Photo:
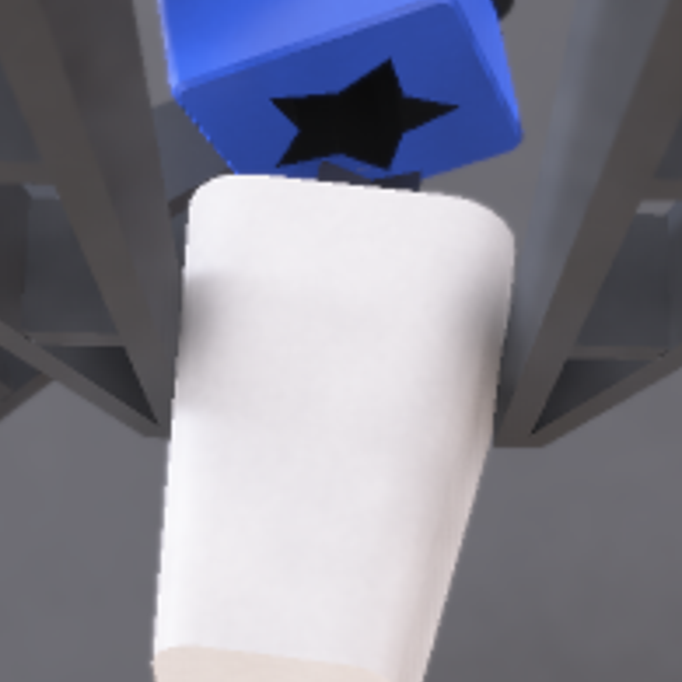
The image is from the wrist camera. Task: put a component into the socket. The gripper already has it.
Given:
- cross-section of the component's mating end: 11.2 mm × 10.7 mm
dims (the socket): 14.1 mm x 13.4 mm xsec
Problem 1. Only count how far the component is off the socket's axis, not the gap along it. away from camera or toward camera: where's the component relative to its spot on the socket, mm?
away from camera, 2.3 mm

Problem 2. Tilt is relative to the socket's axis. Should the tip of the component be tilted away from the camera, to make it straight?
No

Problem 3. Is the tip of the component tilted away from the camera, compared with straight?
Yes

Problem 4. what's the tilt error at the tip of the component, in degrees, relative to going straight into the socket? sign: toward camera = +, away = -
-13°

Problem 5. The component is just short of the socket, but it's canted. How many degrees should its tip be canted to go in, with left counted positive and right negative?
+16°

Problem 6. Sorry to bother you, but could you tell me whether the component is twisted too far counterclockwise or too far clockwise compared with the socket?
Clockwise

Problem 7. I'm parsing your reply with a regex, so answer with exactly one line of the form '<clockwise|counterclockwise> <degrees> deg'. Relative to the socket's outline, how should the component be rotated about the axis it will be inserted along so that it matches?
counterclockwise 19 deg

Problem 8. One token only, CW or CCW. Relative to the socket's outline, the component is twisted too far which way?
CW
